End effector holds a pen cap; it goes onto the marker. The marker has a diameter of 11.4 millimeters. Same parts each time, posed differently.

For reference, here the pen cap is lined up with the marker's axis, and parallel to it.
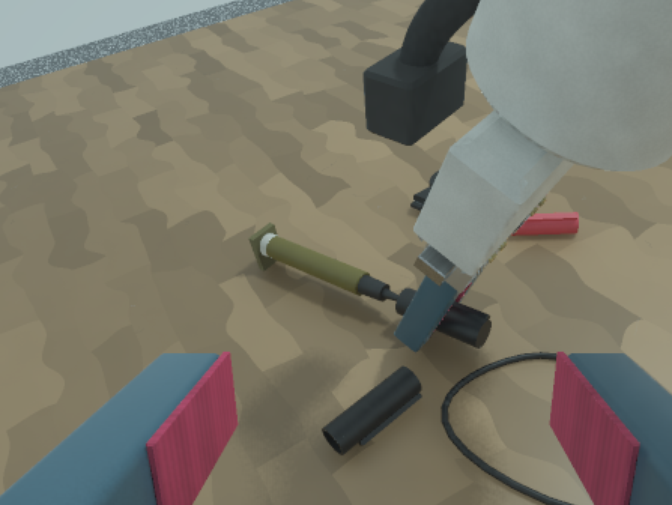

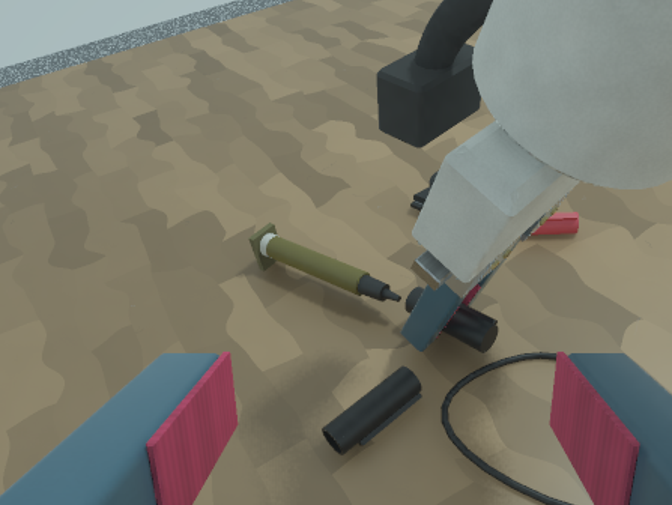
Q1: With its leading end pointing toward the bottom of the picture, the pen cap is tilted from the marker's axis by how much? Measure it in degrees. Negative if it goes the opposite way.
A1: -5

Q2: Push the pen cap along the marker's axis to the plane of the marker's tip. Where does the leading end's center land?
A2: (404, 295)

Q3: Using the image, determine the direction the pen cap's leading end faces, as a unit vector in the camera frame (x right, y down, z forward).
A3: [-0.74, -0.44, 0.50]

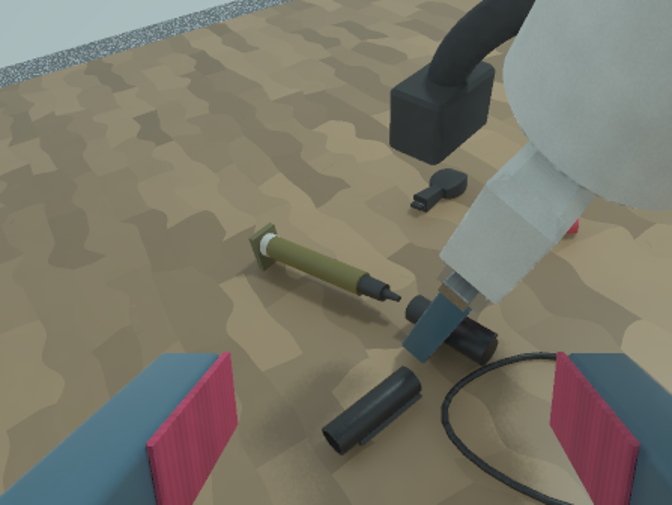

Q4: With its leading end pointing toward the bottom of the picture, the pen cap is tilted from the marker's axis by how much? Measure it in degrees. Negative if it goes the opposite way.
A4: -7

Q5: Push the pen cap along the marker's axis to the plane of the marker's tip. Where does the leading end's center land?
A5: (400, 301)

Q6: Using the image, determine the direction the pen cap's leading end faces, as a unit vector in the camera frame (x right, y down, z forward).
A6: [-0.75, -0.49, 0.45]

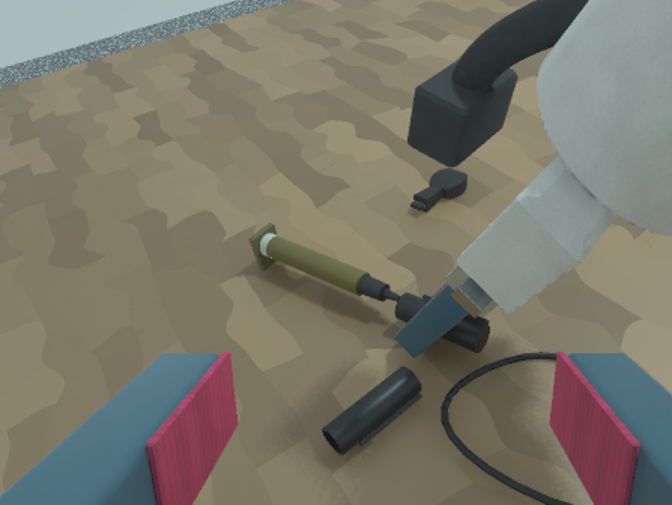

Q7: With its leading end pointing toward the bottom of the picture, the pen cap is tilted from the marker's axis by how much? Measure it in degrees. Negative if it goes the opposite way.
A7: 0

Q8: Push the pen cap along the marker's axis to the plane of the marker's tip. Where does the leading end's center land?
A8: (398, 304)

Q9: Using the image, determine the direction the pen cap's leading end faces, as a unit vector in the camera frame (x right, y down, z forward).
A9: [-0.80, -0.37, 0.46]

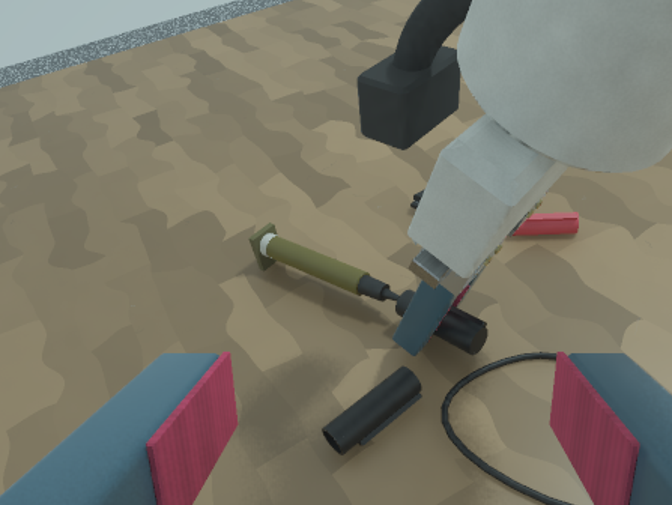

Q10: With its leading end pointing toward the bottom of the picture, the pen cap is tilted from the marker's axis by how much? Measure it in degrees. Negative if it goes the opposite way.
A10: -4

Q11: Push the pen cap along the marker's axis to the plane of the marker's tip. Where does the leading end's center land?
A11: (400, 300)

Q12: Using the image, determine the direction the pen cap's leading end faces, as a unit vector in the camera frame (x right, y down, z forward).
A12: [-0.74, -0.43, 0.52]

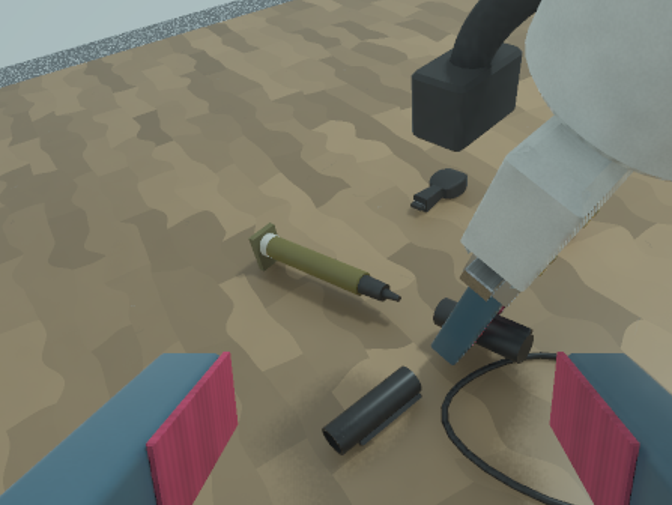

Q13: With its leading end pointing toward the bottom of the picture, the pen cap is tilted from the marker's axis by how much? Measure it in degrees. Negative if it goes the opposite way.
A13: -2

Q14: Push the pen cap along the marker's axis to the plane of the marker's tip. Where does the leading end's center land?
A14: (401, 294)

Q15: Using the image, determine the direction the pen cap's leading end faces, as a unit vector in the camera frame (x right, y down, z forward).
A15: [-0.77, -0.40, 0.50]

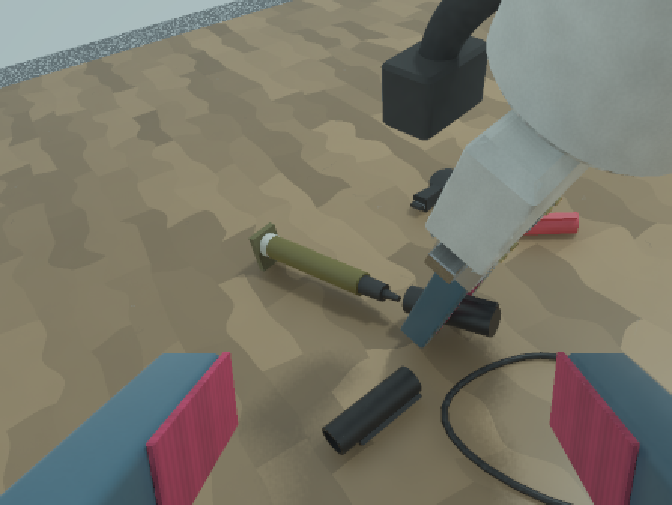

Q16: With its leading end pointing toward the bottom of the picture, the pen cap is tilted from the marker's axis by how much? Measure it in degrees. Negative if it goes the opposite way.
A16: 6

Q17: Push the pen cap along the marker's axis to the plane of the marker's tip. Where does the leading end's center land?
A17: (401, 295)

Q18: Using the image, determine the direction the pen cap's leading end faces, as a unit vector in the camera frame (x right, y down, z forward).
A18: [-0.85, -0.28, 0.45]

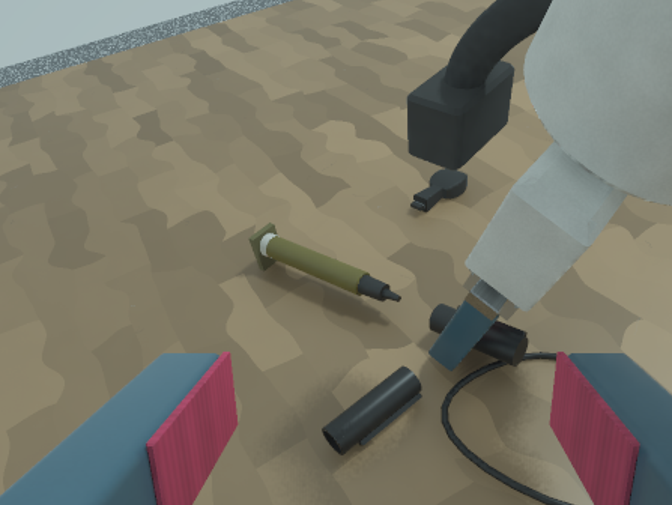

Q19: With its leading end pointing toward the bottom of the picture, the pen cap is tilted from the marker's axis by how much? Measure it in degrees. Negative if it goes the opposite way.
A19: 0

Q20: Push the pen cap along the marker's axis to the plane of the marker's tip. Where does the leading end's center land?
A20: (401, 302)

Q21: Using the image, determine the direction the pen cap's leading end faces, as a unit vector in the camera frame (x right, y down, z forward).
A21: [-0.78, -0.37, 0.50]
